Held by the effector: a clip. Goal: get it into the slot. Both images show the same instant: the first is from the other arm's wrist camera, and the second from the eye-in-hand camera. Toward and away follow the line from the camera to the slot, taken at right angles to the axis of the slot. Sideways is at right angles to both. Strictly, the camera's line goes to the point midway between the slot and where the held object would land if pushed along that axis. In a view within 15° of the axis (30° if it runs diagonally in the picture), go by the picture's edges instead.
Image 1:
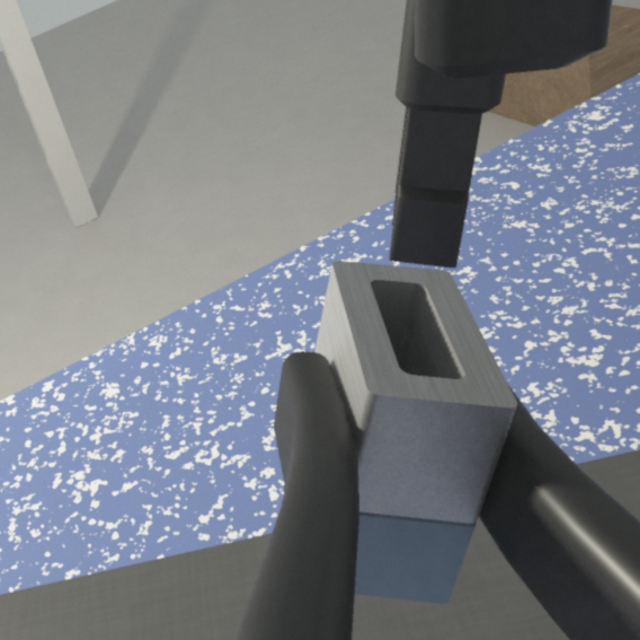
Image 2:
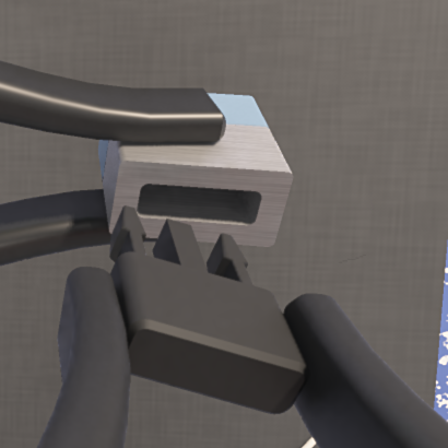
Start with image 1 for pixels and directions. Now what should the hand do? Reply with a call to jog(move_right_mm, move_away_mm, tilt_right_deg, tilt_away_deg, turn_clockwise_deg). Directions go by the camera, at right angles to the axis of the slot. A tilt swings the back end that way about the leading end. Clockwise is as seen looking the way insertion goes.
jog(2.1, 11.0, 5, 2, -13)
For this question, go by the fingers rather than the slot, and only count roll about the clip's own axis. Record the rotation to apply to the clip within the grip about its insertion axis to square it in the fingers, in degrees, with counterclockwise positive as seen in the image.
+10°
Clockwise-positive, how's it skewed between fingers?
+10°
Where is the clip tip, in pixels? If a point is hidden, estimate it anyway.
(423, 223)
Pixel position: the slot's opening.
(413, 325)
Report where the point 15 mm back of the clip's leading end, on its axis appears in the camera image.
(439, 112)
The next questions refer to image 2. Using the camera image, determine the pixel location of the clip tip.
(171, 236)
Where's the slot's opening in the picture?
(198, 204)
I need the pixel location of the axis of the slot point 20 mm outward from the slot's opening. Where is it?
(215, 259)
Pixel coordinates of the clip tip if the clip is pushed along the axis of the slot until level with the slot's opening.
(157, 180)
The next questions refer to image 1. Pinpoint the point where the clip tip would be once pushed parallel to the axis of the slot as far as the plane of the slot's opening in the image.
(389, 359)
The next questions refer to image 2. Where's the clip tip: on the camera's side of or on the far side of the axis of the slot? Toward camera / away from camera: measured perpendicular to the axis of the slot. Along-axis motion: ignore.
camera's side
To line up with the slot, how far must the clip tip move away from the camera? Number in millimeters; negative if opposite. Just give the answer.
+8.7
